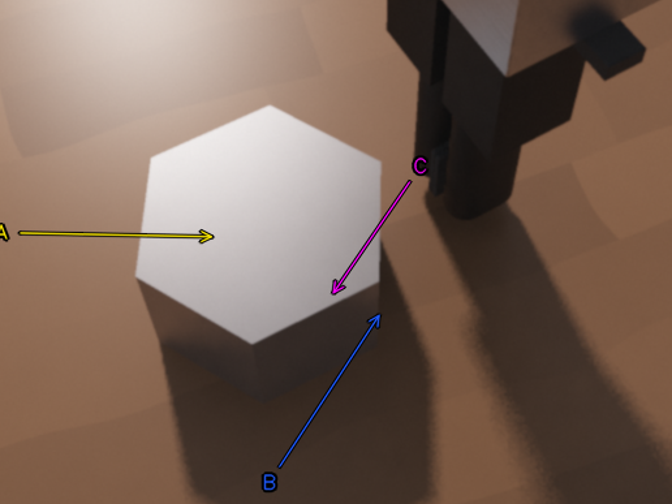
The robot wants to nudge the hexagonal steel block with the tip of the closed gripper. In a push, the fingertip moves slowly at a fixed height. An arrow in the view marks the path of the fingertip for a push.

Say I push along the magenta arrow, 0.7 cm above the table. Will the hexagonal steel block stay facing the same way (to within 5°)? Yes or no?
No
